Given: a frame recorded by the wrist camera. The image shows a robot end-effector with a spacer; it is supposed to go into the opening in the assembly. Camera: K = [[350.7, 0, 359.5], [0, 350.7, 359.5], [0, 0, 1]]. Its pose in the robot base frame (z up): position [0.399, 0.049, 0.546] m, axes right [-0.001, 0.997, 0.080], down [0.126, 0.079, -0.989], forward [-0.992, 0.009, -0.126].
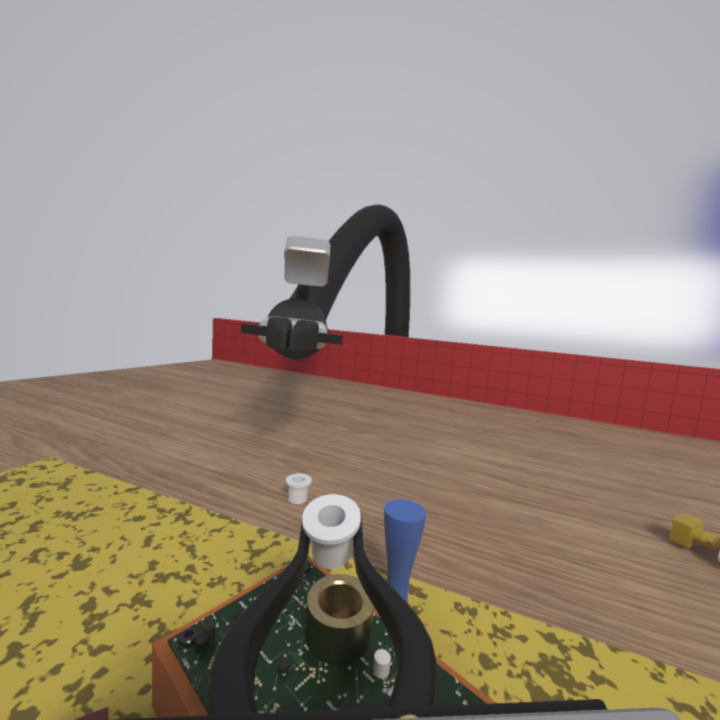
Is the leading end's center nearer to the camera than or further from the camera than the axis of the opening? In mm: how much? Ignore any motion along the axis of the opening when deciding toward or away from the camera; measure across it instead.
Nearer, 2 mm
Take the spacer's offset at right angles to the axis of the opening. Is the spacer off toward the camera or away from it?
toward
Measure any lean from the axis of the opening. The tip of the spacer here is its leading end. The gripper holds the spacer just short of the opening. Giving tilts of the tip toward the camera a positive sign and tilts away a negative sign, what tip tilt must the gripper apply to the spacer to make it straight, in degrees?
+15°
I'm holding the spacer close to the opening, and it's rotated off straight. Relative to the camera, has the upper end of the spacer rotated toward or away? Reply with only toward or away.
toward
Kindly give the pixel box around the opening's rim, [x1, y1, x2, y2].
[319, 582, 362, 617]
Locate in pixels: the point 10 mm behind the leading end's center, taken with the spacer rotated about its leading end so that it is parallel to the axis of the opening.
(334, 525)
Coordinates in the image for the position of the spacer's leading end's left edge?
(311, 549)
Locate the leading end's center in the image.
(332, 550)
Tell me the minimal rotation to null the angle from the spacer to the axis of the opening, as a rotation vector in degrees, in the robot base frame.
[-3, -15, 0]
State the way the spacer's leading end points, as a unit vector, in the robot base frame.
[-0.25, 0.06, -0.97]
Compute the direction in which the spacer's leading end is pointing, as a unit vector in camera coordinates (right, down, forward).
[-0.02, 0.93, 0.37]
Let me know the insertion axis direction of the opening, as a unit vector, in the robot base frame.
[0.00, 0.00, -1.00]
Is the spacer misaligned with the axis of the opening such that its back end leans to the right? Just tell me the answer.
No
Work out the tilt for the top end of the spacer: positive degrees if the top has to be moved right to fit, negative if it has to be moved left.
+4°
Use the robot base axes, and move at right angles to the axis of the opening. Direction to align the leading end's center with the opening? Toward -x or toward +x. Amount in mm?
-x, 2 mm
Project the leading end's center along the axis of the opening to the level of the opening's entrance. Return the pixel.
(328, 601)
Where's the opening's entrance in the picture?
(341, 598)
